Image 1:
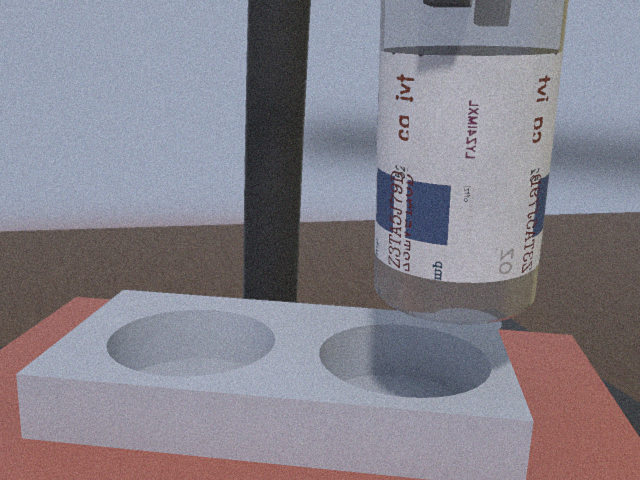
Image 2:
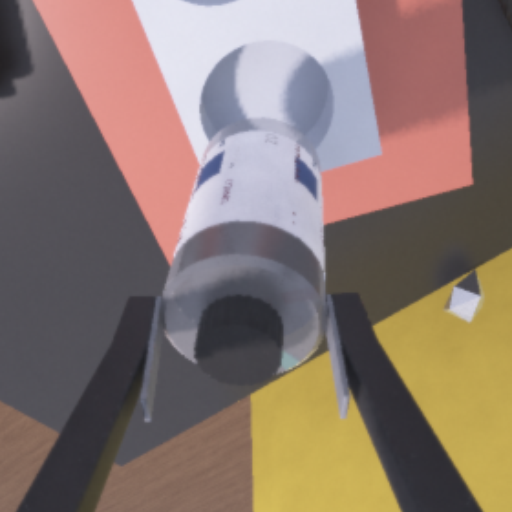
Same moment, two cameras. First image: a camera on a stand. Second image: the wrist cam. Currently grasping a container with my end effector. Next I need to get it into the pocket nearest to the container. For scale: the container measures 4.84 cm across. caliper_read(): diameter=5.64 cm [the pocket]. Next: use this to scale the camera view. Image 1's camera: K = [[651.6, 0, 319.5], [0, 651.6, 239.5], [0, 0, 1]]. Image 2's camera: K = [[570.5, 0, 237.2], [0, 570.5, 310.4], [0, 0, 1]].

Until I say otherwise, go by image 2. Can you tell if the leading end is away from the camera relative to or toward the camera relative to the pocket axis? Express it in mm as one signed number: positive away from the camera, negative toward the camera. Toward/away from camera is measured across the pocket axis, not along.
14.2

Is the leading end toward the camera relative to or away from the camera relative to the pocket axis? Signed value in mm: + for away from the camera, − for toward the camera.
14.2

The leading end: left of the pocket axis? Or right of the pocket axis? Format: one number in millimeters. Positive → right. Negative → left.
-4.5

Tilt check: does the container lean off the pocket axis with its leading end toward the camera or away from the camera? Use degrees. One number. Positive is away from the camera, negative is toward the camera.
1

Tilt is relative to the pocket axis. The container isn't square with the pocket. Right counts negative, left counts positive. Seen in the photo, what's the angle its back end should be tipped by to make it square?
-5°

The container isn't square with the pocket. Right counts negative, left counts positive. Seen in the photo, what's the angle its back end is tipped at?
5°
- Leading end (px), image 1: [452, 292]
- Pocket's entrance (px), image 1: [404, 356]
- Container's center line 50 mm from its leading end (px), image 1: [463, 130]
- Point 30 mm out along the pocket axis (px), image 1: [410, 270]
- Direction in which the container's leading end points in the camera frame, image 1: [0.01, 0.94, 0.33]
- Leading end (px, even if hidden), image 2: [260, 173]
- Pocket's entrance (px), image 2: [266, 111]
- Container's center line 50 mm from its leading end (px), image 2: [251, 245]
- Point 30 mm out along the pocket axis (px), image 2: [269, 143]
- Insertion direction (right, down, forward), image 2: [0.00, -0.67, 0.74]
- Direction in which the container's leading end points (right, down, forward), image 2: [0.09, -0.67, 0.74]
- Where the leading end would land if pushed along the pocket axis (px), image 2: [258, 143]
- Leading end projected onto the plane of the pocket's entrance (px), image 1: [445, 369]

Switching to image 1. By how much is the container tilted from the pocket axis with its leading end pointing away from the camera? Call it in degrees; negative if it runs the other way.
5

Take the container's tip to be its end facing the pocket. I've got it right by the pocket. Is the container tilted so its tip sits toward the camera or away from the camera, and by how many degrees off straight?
Tip away from the camera, 5°

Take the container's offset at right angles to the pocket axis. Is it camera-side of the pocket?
Yes.

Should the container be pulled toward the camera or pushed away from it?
pushed
